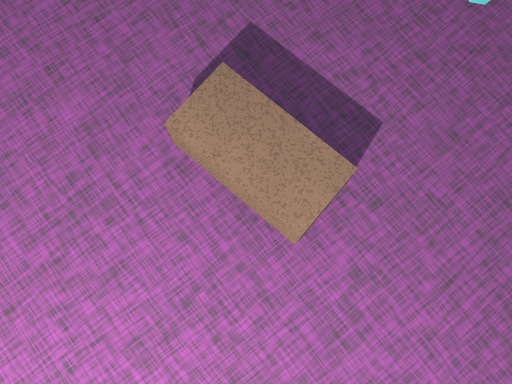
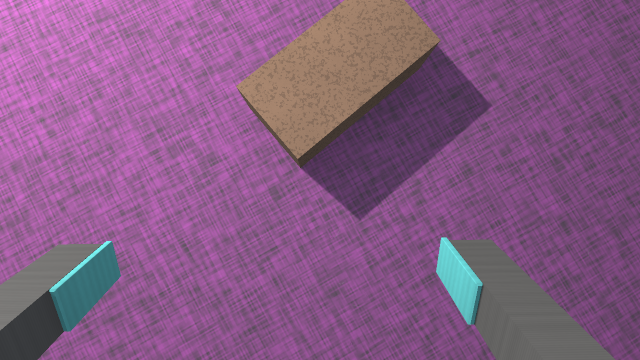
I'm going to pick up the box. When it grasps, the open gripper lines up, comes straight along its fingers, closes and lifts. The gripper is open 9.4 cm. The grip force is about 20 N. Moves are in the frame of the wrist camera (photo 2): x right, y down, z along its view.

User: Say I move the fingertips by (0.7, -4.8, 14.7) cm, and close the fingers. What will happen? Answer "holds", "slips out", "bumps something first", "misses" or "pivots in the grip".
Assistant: slips out
